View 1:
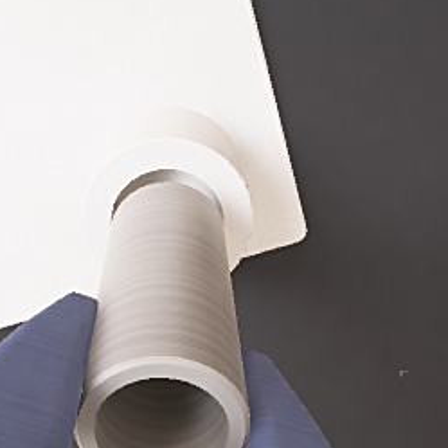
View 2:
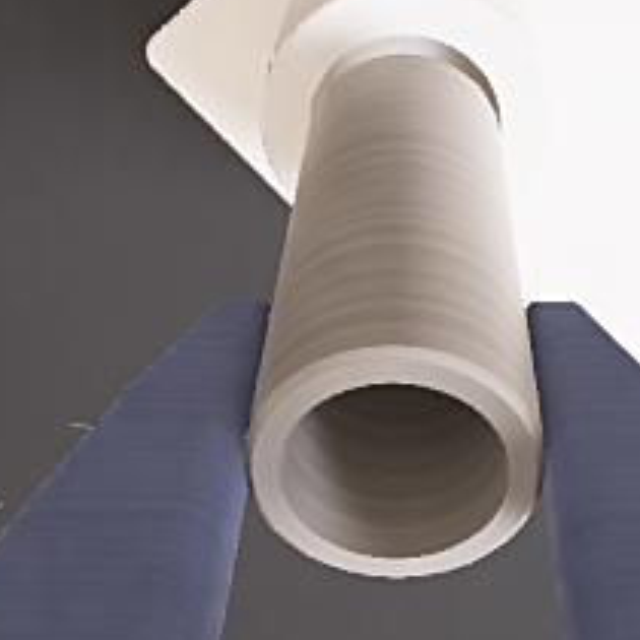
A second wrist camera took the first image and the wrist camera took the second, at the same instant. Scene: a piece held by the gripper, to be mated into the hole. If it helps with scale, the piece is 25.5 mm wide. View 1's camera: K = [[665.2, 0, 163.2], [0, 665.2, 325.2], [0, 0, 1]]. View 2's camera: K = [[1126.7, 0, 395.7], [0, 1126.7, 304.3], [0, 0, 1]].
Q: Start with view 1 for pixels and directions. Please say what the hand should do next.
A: It's lined up and straight, so guide it straight in.
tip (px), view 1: (167, 236)
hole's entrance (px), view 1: (167, 223)
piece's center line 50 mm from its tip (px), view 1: (163, 369)
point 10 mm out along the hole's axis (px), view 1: (166, 242)
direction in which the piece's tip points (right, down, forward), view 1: [0.02, -0.54, 0.84]
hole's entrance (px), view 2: (405, 127)
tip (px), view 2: (403, 146)
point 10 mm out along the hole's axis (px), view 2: (404, 159)
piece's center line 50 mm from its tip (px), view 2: (397, 370)
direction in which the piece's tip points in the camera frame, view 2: [0.02, -0.54, 0.84]
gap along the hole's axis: 6.4 mm
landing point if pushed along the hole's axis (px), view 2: (404, 126)
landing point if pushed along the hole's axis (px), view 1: (167, 224)
